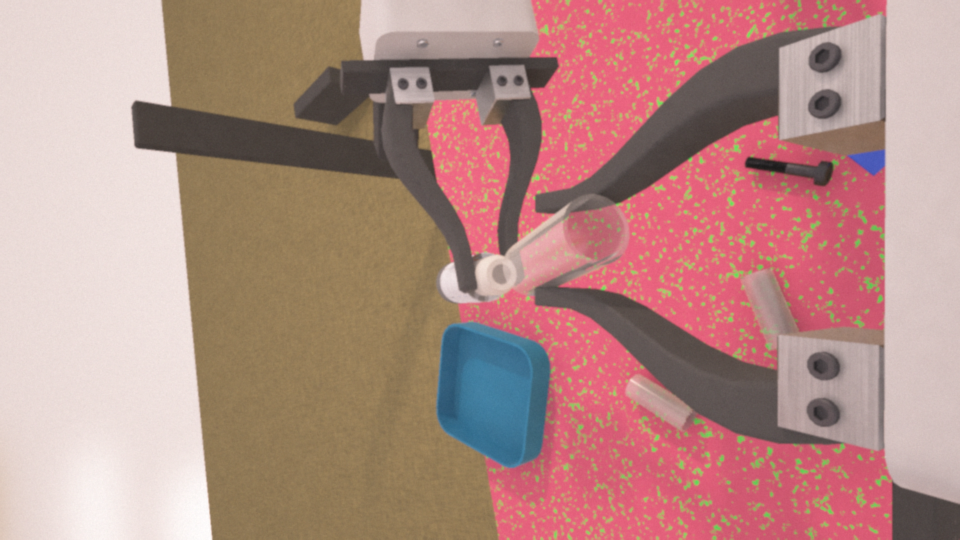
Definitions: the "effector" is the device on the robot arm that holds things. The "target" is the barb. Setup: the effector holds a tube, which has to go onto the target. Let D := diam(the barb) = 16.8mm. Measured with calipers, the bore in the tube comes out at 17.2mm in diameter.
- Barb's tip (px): (501, 274)
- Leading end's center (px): (529, 268)
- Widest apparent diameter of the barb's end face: 32 px
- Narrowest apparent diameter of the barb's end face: 30 px
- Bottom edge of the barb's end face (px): (504, 289)
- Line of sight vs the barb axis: 19°
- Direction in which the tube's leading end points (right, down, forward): [-0.28, 0.21, 0.94]
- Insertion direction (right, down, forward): [-0.28, 0.07, 0.96]
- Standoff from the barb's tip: 31.0 mm
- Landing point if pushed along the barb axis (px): (501, 273)
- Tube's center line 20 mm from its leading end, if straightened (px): (552, 264)
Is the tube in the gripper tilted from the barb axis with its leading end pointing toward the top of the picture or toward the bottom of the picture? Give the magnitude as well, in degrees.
8° down
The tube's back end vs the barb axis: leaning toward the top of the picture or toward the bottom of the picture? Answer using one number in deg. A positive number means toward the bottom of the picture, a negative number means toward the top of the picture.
-8
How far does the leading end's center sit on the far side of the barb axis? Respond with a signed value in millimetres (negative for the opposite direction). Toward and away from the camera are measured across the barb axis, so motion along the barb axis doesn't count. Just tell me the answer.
-0.1
